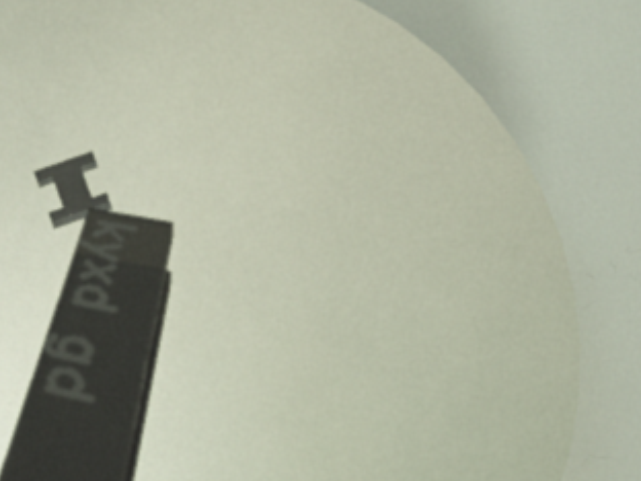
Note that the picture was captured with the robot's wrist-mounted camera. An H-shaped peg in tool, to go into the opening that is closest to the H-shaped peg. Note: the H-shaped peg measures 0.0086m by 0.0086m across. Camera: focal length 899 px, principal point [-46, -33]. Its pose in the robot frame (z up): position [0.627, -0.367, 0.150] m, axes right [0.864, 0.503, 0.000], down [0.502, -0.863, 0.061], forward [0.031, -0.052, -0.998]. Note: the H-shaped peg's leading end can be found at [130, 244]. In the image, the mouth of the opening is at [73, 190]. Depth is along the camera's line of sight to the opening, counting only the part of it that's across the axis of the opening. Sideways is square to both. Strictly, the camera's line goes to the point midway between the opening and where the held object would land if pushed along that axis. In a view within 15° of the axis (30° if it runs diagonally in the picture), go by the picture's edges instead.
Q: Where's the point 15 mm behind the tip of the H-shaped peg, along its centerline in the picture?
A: [102, 354]
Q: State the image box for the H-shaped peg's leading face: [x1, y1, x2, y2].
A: [94, 209, 168, 279]
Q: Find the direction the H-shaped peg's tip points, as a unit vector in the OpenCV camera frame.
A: [0.34, -0.40, 0.85]
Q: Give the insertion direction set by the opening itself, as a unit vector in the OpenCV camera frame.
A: [0.00, -0.06, 1.00]
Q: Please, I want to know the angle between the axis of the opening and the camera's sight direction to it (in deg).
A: 19
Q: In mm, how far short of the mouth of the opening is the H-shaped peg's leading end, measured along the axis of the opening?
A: 34.4 mm
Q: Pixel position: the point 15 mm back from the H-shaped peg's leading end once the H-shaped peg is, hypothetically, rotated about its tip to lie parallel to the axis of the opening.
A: [164, 307]
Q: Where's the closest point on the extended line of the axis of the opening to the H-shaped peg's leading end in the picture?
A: [116, 291]
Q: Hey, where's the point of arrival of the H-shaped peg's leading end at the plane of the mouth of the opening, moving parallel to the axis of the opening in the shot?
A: [83, 155]
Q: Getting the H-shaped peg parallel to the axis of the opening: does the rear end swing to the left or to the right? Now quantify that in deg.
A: 27° right
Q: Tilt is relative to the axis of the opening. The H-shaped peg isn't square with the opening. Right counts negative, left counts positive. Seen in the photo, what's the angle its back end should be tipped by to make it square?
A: -27°
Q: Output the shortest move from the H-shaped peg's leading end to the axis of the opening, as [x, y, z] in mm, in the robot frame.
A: [1.3, -5.1, 0.0]
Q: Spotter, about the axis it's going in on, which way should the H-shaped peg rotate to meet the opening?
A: Counterclockwise
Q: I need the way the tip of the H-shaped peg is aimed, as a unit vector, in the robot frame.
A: [0.12, 0.47, -0.88]
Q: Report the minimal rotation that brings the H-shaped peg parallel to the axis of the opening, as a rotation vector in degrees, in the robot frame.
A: [-28, 7, 0]
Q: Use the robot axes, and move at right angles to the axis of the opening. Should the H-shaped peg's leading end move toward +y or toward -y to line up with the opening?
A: -y
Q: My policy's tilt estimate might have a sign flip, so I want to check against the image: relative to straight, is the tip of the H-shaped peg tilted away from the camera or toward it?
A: The tip is tilted toward the camera.
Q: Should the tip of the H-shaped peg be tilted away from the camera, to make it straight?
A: Yes
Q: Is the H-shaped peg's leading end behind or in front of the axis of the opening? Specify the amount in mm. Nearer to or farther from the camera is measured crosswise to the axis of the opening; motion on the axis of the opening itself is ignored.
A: 3.9 mm in front
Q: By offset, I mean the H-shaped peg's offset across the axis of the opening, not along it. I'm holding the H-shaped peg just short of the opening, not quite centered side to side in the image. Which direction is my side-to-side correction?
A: Leftward.
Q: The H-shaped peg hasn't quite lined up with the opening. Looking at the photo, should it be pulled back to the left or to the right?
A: It should be pulled back to the left.
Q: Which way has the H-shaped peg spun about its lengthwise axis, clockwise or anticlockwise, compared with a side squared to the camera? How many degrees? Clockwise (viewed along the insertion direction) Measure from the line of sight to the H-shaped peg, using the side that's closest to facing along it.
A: 10° anticlockwise
